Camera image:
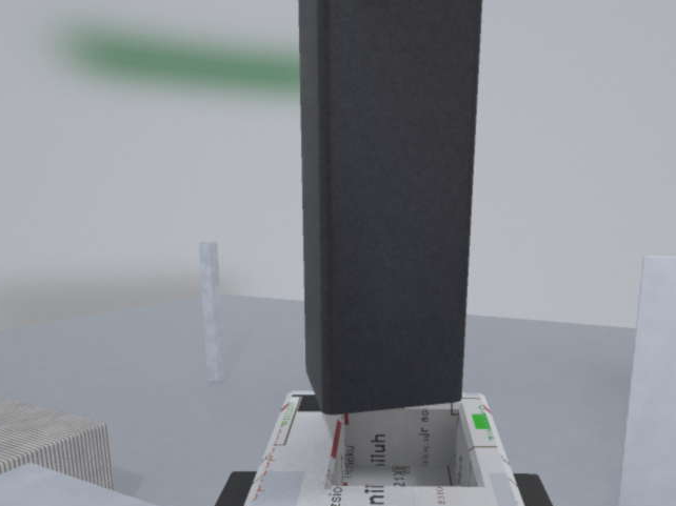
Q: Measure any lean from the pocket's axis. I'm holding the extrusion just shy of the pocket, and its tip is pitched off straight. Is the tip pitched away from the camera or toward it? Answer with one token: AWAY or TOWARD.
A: TOWARD
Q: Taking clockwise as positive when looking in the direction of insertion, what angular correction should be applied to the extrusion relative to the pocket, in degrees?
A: 16°
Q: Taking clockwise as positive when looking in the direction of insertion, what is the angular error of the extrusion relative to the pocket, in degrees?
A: -16°
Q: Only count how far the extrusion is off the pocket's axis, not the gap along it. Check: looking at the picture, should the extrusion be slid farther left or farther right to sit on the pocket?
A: Farther right
